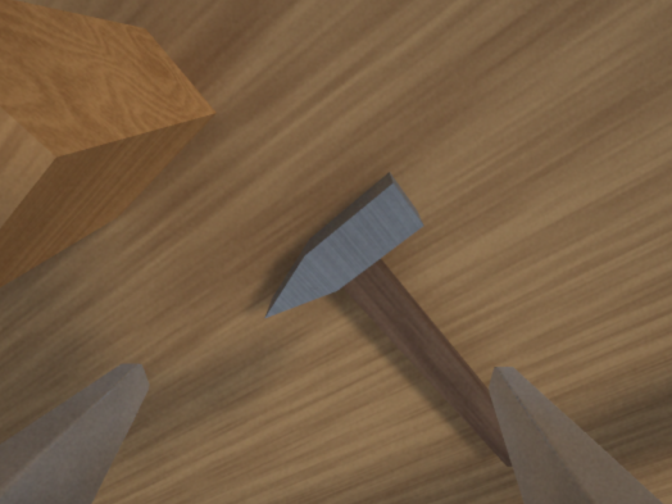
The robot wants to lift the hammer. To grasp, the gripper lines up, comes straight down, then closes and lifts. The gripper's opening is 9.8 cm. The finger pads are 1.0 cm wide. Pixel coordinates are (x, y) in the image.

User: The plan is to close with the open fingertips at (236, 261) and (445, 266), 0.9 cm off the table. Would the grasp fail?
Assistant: Yes.
